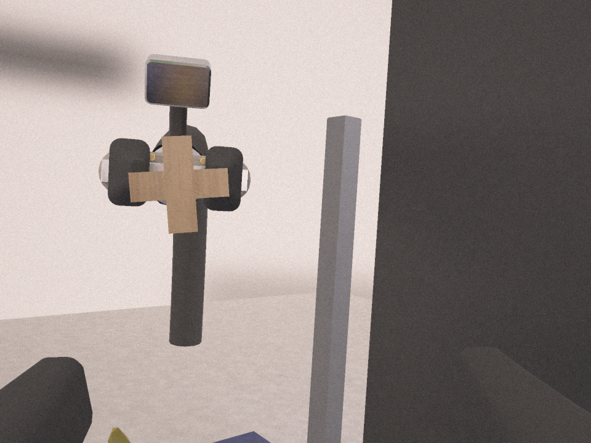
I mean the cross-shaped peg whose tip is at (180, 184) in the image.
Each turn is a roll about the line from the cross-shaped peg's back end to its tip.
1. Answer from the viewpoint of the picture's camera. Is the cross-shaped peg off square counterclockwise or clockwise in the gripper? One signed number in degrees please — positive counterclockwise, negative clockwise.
7
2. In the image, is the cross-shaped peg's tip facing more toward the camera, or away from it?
Toward
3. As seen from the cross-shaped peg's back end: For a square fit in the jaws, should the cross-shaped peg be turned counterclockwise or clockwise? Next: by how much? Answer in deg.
Counterclockwise, 7°
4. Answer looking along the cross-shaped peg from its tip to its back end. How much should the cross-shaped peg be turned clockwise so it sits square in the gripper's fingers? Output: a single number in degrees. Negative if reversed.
7
